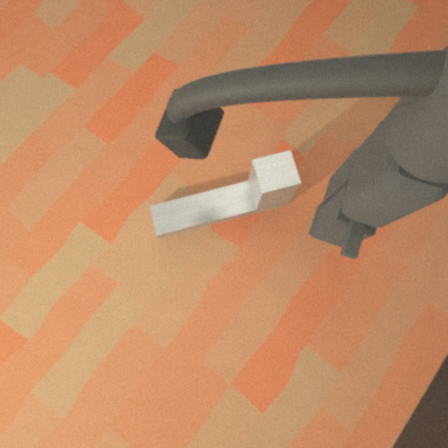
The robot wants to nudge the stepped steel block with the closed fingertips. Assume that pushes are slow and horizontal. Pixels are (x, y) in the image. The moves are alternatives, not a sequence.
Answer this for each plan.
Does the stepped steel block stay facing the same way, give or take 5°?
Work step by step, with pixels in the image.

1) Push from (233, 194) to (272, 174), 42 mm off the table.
Center of mass: (242, 195)
The line of the push goes through the center of mass.
That leaves almost no lever to turn it.
Answer: Yes

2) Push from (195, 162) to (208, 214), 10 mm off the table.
Center of mass: (242, 195)
Looking along the push, its line passes 33 mm right of the center of mass.
Pushing on the right turns it counterclockwise.
Answer: No

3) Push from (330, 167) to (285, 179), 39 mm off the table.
Center of mass: (242, 195)
The line of the push goes through the center of mass.
That leaves almost no lever to turn it.
Answer: Yes

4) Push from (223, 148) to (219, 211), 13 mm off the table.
Center of mass: (242, 195)
Looking along the push, its line passes 20 mm right of the center of mass.
Pushing on the right turns it counterclockwise.
Answer: No

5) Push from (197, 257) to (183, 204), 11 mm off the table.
Center of mass: (242, 195)
Looking along the push, its line passes 53 mm left of the center of mass.
Pushing on the left turns it clockwise.
Answer: No

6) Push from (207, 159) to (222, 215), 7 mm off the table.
Center of mass: (242, 195)
Looking along the push, its line passes 21 mm right of the center of mass.
Pushing on the right turns it counterclockwise.
Answer: No
